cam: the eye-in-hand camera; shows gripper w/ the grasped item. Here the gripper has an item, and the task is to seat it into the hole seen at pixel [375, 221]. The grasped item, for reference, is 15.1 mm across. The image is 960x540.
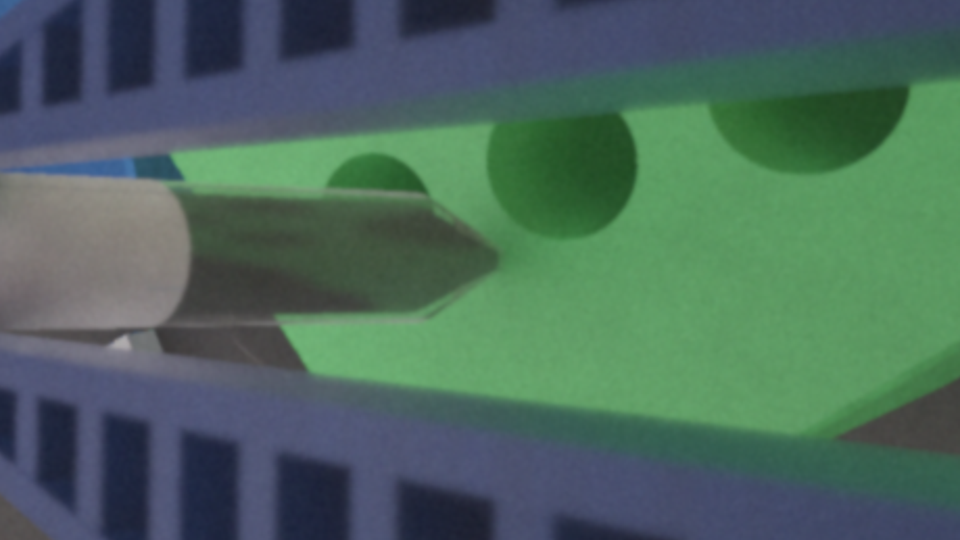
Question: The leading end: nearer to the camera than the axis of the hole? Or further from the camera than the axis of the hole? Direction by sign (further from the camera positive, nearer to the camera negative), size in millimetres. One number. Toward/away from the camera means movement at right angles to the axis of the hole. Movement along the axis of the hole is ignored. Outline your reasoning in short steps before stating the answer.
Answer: Leading end at (492, 259), hole at (375, 221)
Gap along the axis ≈ 0.5 mm
Pushed straight in, it lands at (495, 258)
Its miss has a component of 109.0 px nearer to the camera
Scale that way ≈ 6.9 px/mm
Offset = 109.0 / 6.9 = 15.8 mm
Answer: -15.8

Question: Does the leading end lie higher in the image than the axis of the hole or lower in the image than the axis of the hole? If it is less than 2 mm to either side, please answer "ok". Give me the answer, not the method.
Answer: Lower

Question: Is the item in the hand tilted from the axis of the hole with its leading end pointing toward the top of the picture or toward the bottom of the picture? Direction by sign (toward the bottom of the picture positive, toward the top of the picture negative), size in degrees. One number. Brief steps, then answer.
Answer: Leading end at (492, 259)
50 mm back along its center line: (150, 253)
If it were straight, that would be at (200, 320)
The difference has a component of 75.3 px toward the top of the picture
At about 9.95 px/mm, that's 75.3 / 9.95 = 7.6 mm
Its back end leans asin(7.6 / 50) = 9° that way, so its leading end points toward the bottom of the picture
Answer: 9

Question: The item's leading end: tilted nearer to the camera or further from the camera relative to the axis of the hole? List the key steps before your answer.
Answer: Leading end at (492, 259)
50 mm back along its center line: (150, 253)
If it were straight, that would be at (200, 320)
The difference has a component of 43.1 px further from the camera
At about 6.98 px/mm, that's 43.1 / 6.98 = 6.2 mm
Its back end leans asin(6.2 / 50) = 7° that way, so its leading end points nearer to the camera
Answer: Nearer

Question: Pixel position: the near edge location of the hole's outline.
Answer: (434, 209)

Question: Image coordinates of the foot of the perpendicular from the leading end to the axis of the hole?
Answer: (372, 221)
